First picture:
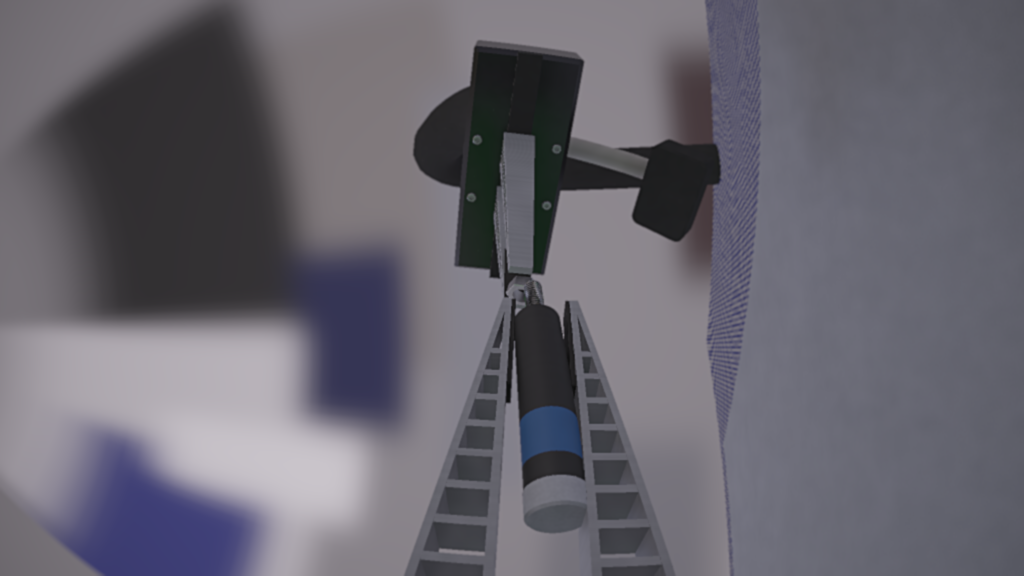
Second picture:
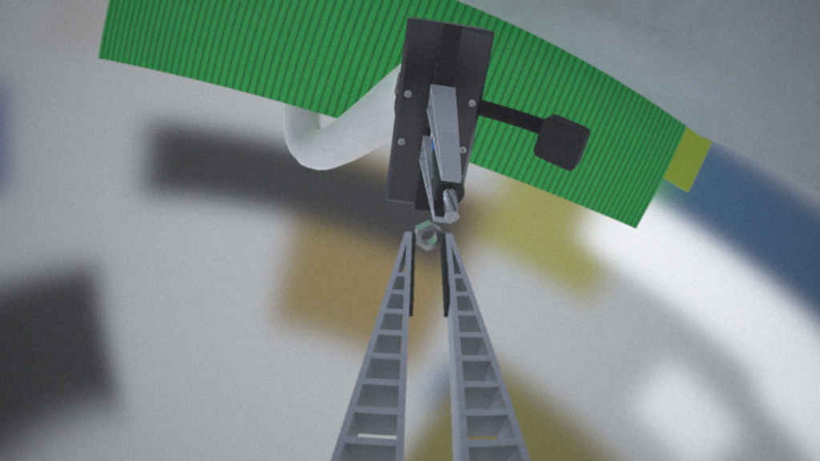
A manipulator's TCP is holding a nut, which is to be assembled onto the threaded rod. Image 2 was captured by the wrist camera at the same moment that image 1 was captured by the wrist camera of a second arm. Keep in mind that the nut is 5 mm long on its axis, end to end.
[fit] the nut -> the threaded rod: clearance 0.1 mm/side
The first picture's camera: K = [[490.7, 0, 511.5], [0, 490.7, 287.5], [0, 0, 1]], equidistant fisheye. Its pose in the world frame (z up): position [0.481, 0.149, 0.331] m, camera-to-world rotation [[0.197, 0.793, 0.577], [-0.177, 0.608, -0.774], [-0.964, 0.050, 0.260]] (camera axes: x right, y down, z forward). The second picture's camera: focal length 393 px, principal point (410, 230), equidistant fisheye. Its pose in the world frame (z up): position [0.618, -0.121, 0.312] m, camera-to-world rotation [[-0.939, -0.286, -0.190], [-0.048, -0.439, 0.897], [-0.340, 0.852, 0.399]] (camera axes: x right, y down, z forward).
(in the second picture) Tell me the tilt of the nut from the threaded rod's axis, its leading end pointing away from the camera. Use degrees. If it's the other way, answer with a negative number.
+13
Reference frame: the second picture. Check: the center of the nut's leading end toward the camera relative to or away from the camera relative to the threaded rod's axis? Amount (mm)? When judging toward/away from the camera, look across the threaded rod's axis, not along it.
Away, 1 mm
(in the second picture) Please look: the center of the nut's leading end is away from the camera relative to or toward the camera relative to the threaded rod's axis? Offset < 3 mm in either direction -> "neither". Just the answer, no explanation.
neither
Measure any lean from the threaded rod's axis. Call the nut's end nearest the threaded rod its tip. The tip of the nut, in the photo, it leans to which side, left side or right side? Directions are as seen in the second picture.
left
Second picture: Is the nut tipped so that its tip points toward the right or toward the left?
Its tip points toward the left.
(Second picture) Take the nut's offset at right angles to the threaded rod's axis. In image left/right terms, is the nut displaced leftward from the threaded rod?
Yes
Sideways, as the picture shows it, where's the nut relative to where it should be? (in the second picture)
Too far left
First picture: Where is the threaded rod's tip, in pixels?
(532, 287)
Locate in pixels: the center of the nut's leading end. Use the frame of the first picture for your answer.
(521, 295)
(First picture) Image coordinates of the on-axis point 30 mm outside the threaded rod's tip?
(527, 240)
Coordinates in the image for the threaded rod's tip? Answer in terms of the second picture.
(451, 216)
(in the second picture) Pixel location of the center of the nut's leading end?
(426, 232)
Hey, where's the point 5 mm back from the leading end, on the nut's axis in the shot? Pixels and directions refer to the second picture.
(429, 238)
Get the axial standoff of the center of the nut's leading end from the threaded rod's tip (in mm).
9 mm
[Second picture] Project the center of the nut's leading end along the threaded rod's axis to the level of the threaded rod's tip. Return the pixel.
(426, 219)
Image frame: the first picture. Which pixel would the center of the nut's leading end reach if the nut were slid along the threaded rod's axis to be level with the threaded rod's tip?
(522, 311)
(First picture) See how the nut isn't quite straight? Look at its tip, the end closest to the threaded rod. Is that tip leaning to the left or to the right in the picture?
Left
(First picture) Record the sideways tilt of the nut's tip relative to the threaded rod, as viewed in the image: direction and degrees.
Left, 15°
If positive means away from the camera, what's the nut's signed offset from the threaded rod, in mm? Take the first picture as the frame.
+10 mm
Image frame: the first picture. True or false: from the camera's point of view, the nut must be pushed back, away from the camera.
False
